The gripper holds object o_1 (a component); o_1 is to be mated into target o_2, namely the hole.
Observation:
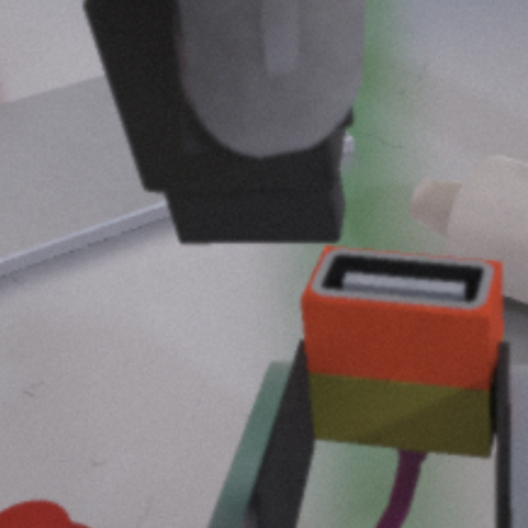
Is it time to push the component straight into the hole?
Not yet. Tilt the component's tail end 3.7° right and 12.6° away from the camera, pivoting on its tip. Roll it 7.6° clockwise, as seen from its tail end. Move the component 1.59 cm right and 0.12 cm away from the camera. Then push it straight in.

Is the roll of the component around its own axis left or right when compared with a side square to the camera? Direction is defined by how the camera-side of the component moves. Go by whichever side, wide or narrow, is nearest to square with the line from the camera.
left

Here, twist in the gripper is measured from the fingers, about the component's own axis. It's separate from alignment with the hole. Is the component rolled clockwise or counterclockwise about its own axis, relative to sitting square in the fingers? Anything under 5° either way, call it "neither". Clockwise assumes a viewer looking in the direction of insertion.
clockwise
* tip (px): [263, 223]
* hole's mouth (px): [403, 278]
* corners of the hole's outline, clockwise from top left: [335, 253], [485, 267], [475, 303], [319, 288]
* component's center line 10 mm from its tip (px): [249, 163]
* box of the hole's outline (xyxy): [319, 253, 485, 303]
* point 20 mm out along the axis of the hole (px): [395, 140]
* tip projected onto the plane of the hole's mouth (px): [272, 298]
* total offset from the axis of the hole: 1.60 cm
